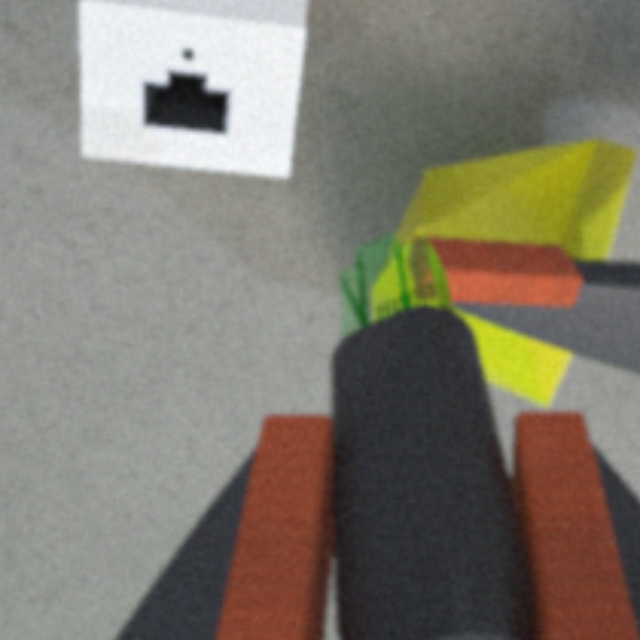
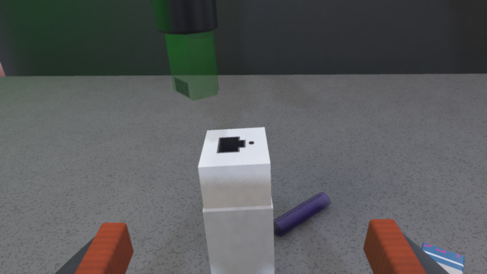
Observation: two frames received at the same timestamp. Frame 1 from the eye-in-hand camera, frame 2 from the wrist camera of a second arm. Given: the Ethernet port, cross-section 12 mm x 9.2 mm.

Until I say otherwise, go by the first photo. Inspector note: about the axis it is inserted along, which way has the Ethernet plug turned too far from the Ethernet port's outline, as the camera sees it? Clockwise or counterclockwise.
counterclockwise

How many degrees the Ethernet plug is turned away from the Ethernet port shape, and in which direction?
34.0° counterclockwise

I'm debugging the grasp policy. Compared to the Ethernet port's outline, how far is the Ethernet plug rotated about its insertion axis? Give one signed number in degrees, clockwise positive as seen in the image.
-34.0°

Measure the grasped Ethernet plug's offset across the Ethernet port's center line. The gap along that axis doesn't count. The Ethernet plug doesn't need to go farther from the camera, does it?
No, it doesn't.

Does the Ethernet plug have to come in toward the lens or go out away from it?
in

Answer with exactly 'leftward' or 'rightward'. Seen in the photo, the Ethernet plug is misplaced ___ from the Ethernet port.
rightward
